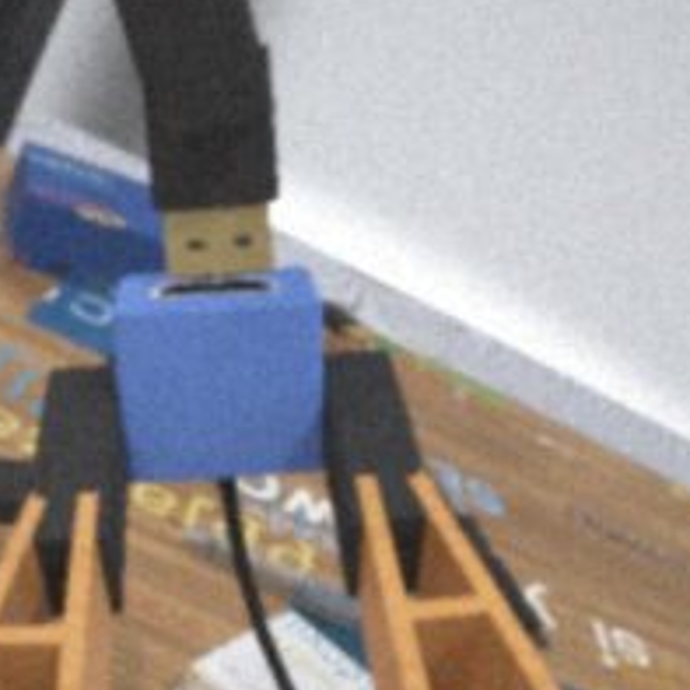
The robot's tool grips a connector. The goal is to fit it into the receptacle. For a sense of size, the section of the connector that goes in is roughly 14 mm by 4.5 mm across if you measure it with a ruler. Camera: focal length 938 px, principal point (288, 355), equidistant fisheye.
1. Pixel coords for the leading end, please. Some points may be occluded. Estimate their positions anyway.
(221, 274)
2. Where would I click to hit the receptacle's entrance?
(215, 287)
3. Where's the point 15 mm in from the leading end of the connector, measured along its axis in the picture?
(213, 161)
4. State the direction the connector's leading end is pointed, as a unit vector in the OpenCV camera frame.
[0.07, 0.98, 0.17]
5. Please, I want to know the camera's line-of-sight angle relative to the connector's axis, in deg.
85°
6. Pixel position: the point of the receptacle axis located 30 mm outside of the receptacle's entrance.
(204, 58)
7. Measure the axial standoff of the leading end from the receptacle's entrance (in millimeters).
1.3 mm
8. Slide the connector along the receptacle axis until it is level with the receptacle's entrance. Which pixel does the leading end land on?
(222, 284)
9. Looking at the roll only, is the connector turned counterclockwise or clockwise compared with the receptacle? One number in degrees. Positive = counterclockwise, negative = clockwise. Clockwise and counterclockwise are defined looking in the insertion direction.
-1
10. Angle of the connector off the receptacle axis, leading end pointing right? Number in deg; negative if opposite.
2
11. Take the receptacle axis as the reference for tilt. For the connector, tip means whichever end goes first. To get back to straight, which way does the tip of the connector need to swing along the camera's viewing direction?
Away from the camera
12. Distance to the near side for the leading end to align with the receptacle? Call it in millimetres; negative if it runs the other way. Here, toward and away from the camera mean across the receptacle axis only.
1.2
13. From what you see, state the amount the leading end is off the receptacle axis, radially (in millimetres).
1.6 mm
